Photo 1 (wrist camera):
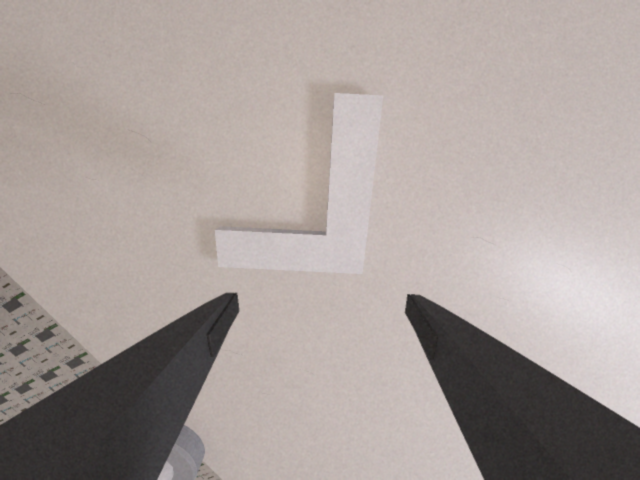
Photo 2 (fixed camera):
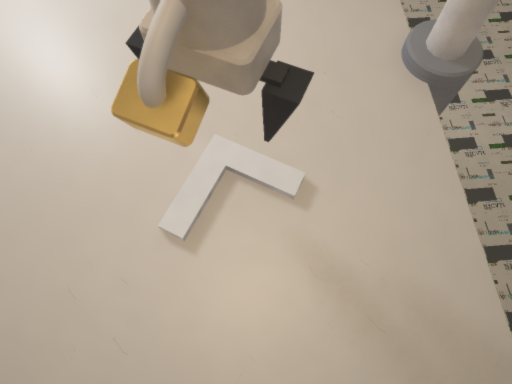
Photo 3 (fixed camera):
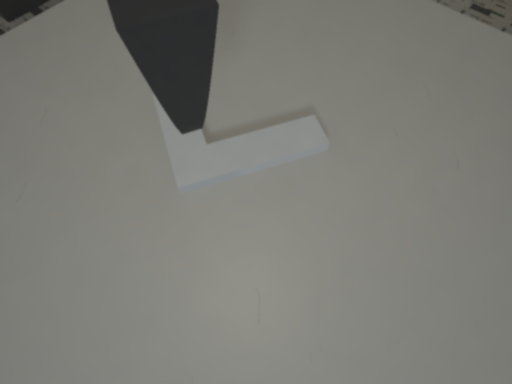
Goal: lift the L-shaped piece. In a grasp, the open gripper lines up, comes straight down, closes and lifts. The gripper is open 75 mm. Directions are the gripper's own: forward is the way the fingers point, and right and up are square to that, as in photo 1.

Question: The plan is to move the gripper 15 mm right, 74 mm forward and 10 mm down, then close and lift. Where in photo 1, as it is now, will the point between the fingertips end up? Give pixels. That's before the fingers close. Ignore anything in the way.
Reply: [341, 259]

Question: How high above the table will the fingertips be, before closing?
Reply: 4 mm

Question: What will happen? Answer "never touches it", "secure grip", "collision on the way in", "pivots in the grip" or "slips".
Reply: collision on the way in
